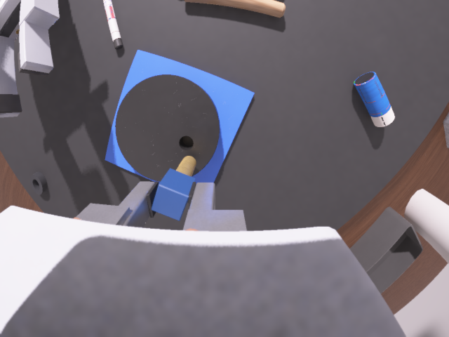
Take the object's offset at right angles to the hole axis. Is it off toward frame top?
No
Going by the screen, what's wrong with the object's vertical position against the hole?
It's low
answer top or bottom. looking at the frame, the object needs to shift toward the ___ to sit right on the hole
top
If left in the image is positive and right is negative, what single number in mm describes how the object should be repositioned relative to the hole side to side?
+2.9 mm
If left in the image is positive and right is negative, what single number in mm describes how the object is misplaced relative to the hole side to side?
-2.9 mm
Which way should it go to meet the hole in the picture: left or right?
Left
